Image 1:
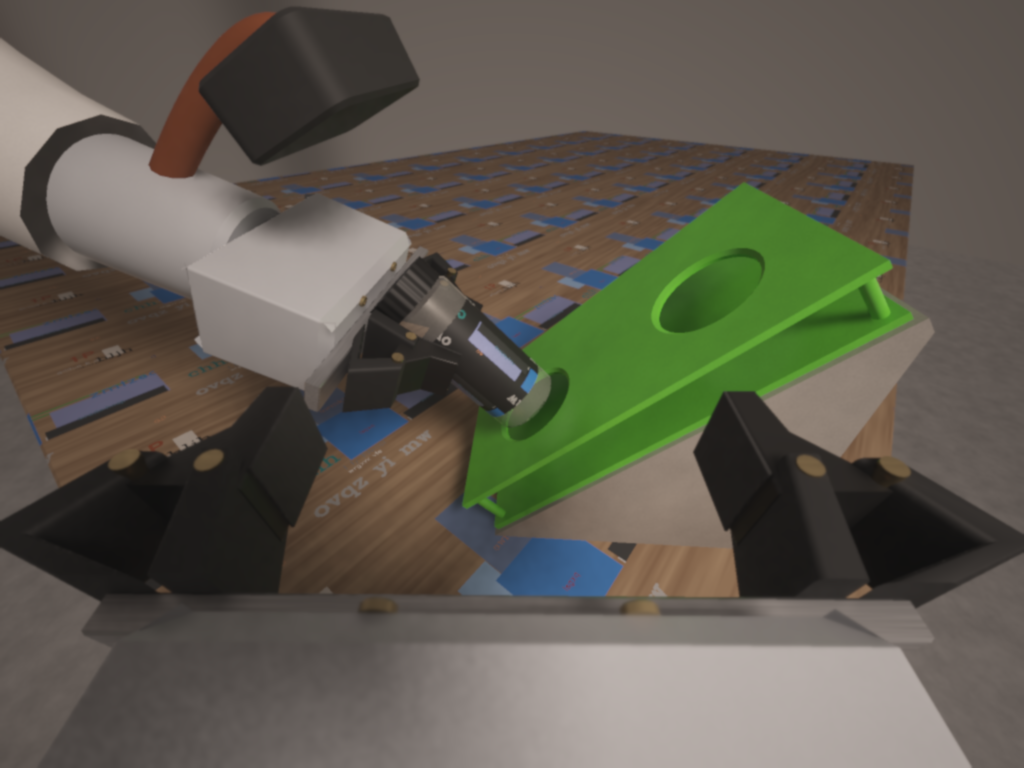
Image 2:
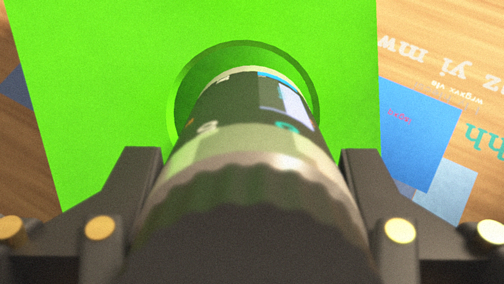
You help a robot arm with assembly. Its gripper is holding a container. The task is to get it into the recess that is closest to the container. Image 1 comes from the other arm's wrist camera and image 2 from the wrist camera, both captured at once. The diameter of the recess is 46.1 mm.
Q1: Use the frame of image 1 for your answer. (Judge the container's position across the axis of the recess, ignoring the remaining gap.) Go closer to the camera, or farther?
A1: Farther.

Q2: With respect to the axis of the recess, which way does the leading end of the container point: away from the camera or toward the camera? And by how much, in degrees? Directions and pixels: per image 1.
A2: 2° toward

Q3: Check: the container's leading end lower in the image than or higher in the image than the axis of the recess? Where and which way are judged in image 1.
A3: Lower

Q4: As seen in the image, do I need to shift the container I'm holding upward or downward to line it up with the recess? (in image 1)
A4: upward

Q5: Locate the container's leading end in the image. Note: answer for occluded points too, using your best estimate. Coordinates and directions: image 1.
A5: (527, 401)

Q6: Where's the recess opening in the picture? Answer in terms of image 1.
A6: (533, 403)

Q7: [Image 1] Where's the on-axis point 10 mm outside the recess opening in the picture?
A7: (521, 392)

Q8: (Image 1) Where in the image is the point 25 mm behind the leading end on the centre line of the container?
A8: (495, 373)

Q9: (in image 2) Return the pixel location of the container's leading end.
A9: (251, 122)

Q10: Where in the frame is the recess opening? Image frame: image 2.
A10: (243, 118)

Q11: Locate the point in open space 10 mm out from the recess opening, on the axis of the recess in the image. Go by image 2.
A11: (244, 126)

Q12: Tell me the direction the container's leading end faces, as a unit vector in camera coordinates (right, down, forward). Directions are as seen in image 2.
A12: [0.00, -0.32, 0.95]

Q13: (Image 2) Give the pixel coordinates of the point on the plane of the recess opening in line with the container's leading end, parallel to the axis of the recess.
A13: (250, 119)

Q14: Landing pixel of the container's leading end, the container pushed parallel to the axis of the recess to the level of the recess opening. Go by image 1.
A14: (532, 406)
